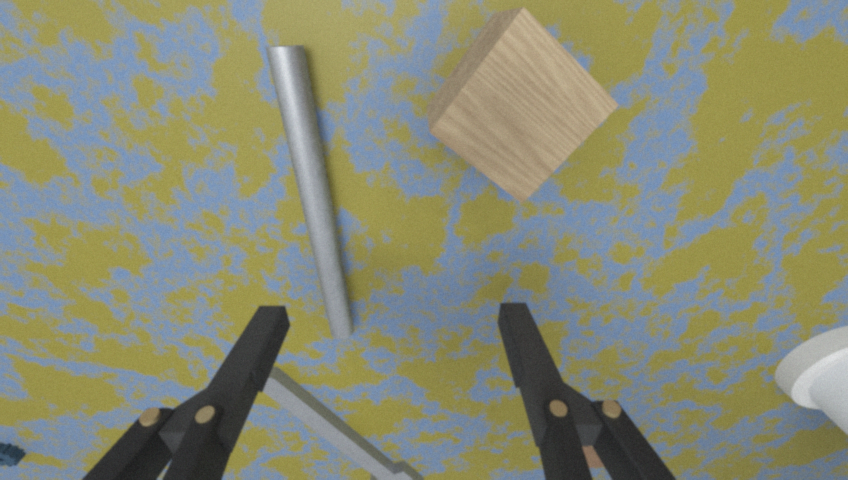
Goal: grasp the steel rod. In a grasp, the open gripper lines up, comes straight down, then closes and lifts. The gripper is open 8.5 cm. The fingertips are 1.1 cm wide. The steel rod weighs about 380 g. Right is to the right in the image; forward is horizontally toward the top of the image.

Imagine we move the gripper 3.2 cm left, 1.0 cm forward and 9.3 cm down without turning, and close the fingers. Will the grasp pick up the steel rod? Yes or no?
Yes

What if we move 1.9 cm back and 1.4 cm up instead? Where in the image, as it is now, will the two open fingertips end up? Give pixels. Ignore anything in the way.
(285, 376) and (499, 373)

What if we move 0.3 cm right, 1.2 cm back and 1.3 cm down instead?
(309, 314) and (497, 312)

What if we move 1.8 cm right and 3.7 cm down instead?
(347, 262) and (518, 260)

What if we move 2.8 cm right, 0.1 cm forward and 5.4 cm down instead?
(372, 241) and (530, 240)
